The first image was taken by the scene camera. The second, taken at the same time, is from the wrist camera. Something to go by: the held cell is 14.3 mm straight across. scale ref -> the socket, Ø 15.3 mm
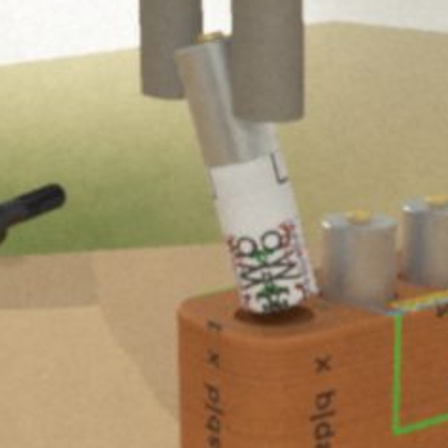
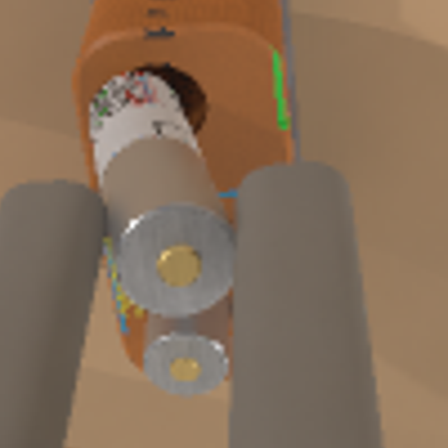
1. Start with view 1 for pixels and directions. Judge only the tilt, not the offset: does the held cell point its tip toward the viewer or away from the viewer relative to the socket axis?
toward

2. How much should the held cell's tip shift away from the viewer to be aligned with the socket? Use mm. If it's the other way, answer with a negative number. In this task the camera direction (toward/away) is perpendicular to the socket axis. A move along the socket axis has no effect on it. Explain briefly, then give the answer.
View 1: tip at (281, 300), socket at (274, 314)
View 2: tip at (134, 116), socket at (158, 107)
Let g be the gap along the axis, d the offset away from view 1's camera, and s the offset to the right in view 1
s ≈ 1.3 mm
In view 1 it looks 2.7 mm out along the axis: 0.95 g + 0.31 d = 2.7
In view 2 it looks -3.4 mm across the axis (right is positive): 0.92 d - 0.39 s = -3.4
Solving: g = 3.9 mm, d = -3.1 mm
So: 3.1

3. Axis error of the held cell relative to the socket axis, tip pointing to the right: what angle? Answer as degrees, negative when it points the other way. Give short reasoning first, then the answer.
Tip at (281, 300)
50 mm back along its center line: (211, 39)
If it were straight, that would be at (281, 31)
The difference has a component of 71.2 px to the left
At about 5.61 px/mm, that's 71.2 / 5.61 = 12.7 mm
Its tail end leans asin(12.7 / 50) = 15° that way, so its tip points to the right
So: 15
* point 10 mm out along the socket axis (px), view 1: (274, 263)
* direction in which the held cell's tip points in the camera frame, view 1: [0.28, 0.95, 0.17]
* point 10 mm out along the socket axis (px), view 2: (153, 140)
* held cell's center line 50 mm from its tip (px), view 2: (178, 263)
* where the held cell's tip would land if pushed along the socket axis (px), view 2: (137, 104)
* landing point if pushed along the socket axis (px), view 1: (281, 319)
